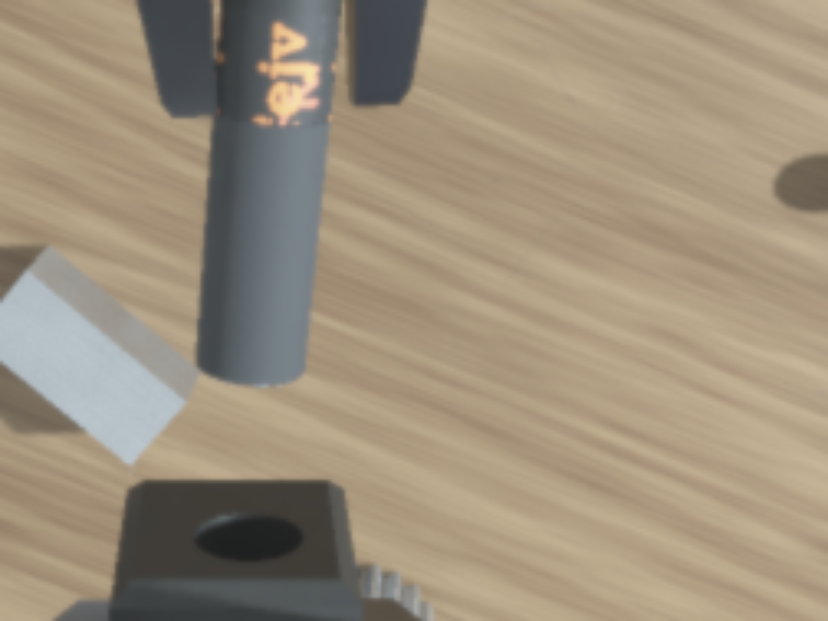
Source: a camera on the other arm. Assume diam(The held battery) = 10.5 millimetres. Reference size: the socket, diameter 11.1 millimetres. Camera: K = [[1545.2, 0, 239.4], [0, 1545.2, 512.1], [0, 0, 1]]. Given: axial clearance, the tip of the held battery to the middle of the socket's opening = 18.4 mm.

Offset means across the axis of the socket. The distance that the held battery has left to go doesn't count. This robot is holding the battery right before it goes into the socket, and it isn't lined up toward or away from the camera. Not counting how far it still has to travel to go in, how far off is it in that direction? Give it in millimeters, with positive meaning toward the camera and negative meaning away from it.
+1 mm
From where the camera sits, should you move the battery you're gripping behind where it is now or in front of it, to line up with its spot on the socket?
Behind
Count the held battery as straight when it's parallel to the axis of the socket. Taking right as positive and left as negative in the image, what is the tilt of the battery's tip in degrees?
-5°
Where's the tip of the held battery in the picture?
(249, 369)
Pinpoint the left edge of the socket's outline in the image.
(194, 536)
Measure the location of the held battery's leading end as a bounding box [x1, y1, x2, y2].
[196, 351, 302, 388]
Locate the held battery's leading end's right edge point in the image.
(302, 373)
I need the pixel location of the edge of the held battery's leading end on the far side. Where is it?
(249, 352)
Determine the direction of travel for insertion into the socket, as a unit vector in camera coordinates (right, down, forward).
[0.00, 0.91, 0.42]
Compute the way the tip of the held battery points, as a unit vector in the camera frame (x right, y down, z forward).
[-0.08, 0.90, 0.42]
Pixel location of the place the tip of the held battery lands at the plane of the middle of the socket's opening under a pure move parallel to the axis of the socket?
(249, 543)
